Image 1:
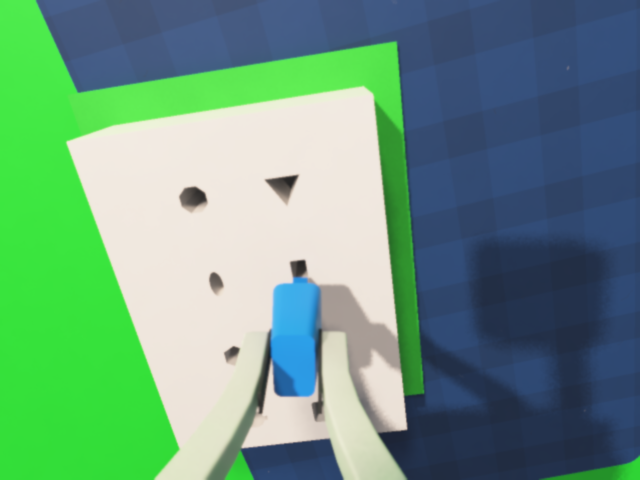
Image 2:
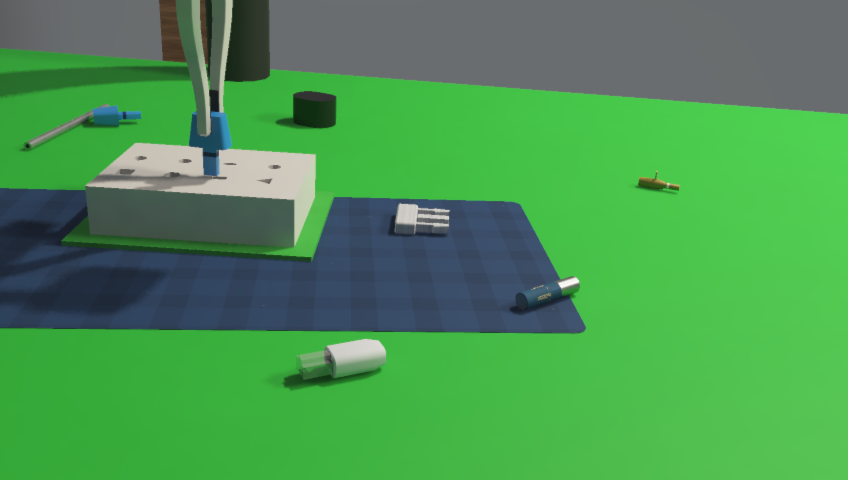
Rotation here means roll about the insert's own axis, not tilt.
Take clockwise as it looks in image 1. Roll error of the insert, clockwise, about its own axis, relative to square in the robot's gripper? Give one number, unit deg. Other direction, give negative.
0.0
